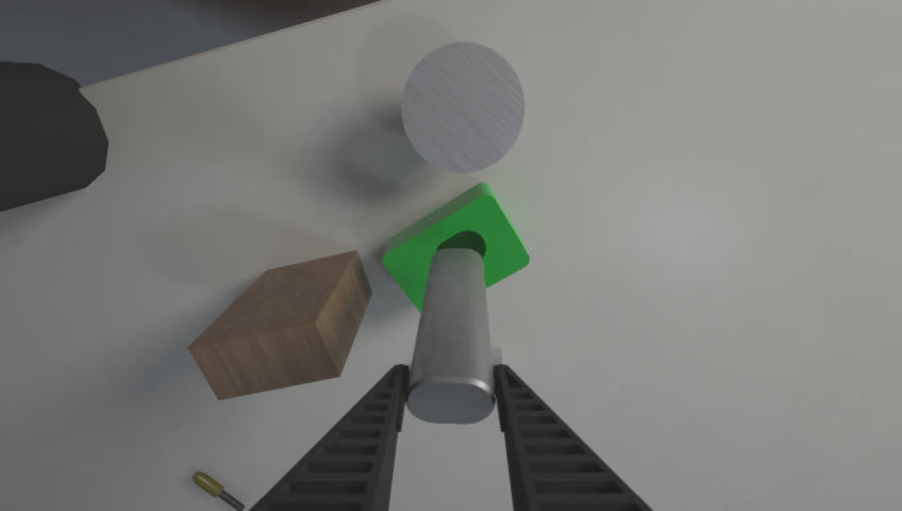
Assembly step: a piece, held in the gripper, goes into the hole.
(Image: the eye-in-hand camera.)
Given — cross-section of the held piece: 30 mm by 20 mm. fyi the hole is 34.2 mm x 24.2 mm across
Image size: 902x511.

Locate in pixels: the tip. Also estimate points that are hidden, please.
(456, 263)
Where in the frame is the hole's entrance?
(460, 252)
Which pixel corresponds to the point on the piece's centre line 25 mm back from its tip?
(455, 285)
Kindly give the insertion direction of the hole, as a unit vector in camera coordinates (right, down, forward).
[0.00, -0.39, 0.92]
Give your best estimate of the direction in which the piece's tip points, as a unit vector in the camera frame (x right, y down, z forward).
[0.03, -0.42, 0.91]
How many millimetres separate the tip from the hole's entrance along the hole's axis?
28 mm
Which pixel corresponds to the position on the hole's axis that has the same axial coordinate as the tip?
(461, 271)
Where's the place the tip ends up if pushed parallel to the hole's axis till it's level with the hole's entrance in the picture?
(456, 245)
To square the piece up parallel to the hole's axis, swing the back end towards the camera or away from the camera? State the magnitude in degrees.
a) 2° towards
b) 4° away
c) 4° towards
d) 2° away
a
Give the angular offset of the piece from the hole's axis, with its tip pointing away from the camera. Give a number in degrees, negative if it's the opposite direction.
-2
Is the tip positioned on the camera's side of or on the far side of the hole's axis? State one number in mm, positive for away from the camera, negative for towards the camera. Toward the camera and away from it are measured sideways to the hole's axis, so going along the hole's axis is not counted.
-5
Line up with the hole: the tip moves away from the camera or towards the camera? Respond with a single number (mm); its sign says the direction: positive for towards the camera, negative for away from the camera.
-5
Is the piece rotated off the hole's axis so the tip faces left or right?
Right
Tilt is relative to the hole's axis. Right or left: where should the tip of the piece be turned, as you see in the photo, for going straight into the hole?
left
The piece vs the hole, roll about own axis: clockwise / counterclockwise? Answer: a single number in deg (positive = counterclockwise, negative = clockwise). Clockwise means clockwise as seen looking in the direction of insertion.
-32
